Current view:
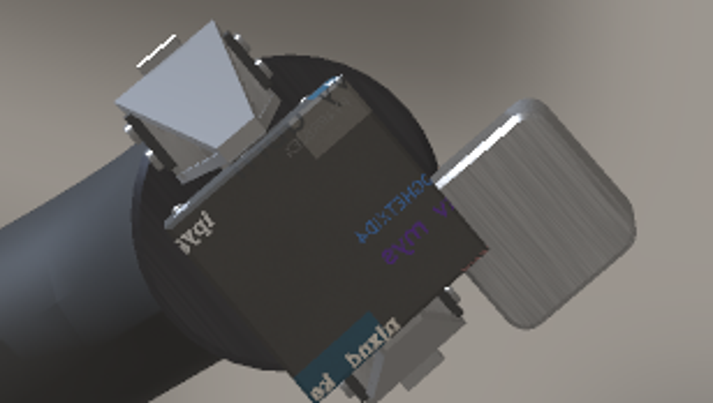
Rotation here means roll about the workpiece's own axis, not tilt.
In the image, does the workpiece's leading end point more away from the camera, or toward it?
Toward
